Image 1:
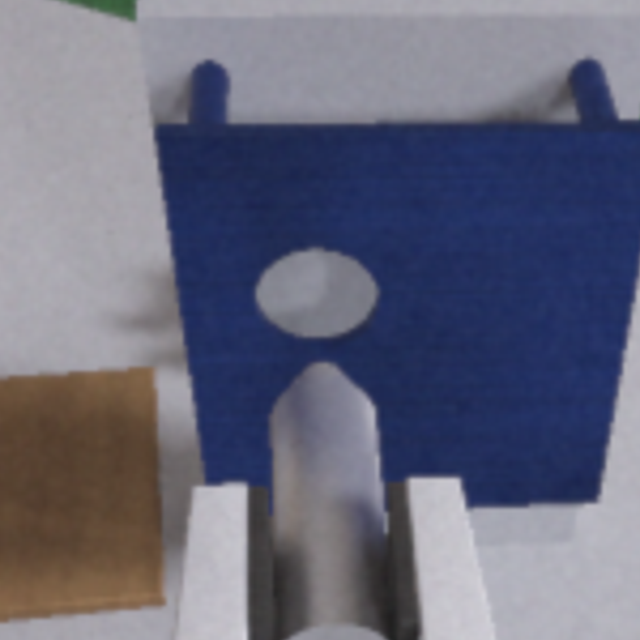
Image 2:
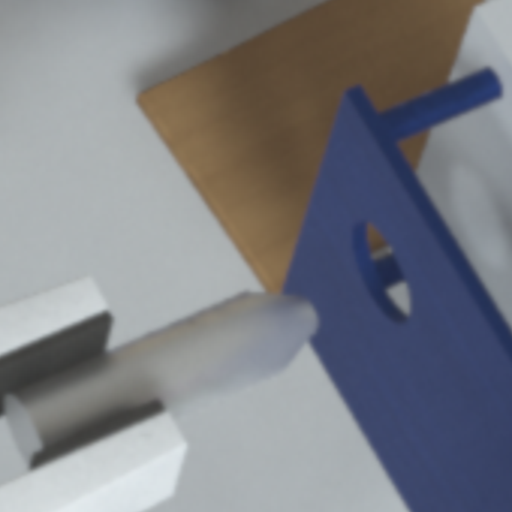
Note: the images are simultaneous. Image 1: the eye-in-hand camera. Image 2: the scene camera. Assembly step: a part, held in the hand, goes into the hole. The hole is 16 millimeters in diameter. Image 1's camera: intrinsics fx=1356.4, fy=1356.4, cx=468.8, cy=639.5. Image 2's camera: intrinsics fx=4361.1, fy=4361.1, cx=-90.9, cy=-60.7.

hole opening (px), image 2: [380, 272]
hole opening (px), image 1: [317, 301]
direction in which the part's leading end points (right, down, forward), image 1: [-0.10, -0.79, 0.61]
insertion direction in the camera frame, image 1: [-0.10, -0.79, 0.61]
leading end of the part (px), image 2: [308, 312]
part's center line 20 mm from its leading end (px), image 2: [186, 366]
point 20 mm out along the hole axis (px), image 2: [258, 325]
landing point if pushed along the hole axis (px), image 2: [377, 282]
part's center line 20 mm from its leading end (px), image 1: [327, 490]
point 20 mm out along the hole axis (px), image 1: [322, 405]
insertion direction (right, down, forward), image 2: [0.89, -0.35, 0.28]
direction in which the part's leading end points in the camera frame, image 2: [0.89, -0.35, 0.28]
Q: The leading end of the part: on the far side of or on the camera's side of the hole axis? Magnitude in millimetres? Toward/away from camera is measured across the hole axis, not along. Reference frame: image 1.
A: 3 mm to the far side
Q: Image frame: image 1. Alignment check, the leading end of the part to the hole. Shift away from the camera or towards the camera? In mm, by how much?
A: 3 mm towards
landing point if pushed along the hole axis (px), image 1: [319, 321]
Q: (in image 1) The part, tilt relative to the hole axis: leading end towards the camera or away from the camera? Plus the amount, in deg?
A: 0°
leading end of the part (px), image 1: [321, 377]
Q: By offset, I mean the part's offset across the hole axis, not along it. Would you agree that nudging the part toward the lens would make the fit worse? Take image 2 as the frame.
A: No
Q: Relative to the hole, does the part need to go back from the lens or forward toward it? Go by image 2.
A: Forward toward the lens, 3 mm.
